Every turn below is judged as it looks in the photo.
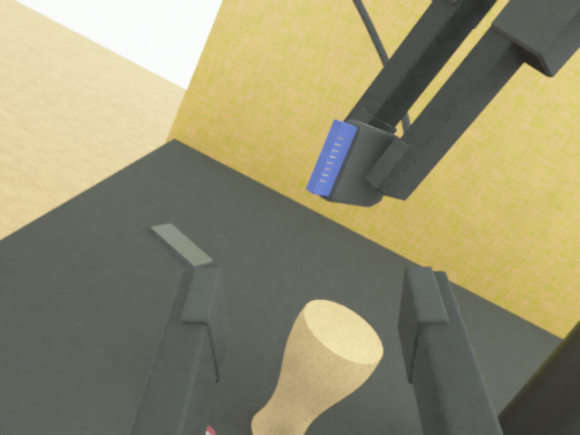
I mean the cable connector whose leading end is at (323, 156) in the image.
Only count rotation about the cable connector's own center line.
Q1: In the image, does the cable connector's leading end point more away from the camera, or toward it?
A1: toward

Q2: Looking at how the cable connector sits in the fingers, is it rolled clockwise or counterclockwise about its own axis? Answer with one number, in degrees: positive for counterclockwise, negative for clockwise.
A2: 15
